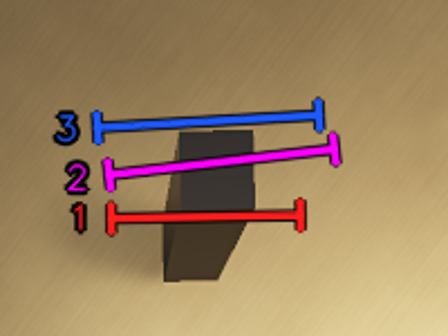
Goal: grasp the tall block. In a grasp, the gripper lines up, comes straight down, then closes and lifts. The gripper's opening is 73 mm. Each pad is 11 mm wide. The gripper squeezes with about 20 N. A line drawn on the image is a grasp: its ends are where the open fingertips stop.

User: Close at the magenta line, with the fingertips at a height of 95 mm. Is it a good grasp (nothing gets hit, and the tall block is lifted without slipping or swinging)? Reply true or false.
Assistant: false
